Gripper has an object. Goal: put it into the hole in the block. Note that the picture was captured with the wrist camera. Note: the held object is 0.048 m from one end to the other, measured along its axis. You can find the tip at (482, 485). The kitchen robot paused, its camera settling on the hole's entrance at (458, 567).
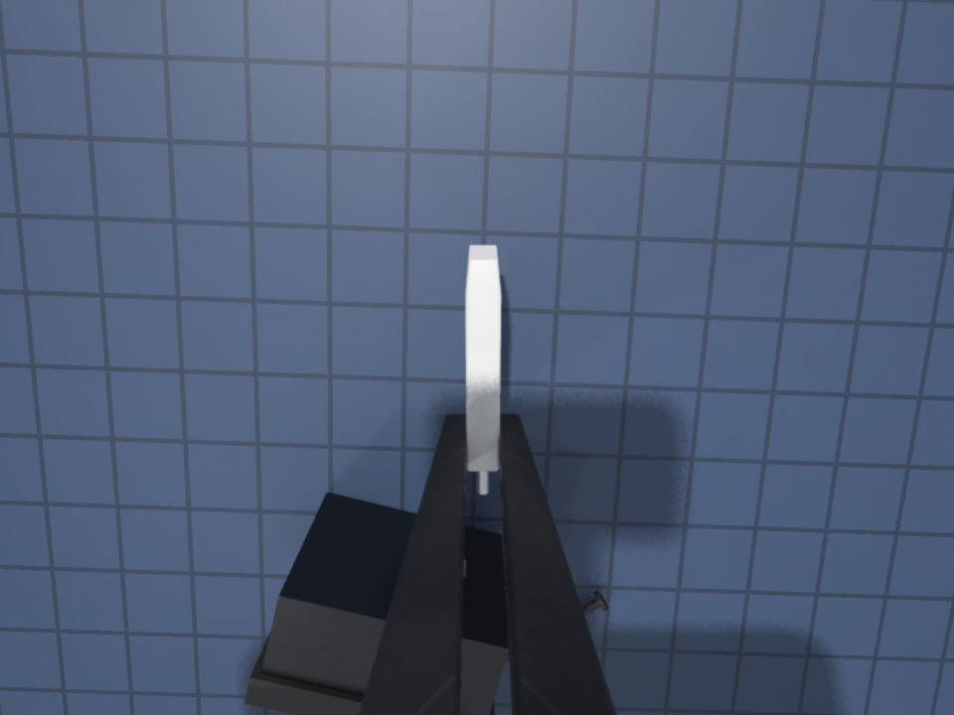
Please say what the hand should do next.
Swing the object's tail end 14 degrees right and 9 degrees away from the camera, pivoting on its tip. Move the object 2.5 mm away from the camera. Then slide it straight in.

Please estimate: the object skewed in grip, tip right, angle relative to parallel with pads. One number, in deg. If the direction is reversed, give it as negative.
0
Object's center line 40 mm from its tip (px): (483, 294)
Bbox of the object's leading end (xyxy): [476, 475, 488, 495]
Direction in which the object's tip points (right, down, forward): [0.00, 0.94, 0.35]
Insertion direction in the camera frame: [-0.25, 0.94, 0.23]
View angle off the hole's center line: 63 degrees
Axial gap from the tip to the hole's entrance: 20.1 mm
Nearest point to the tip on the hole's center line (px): (483, 480)
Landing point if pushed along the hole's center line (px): (458, 572)
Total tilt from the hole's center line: 16 degrees
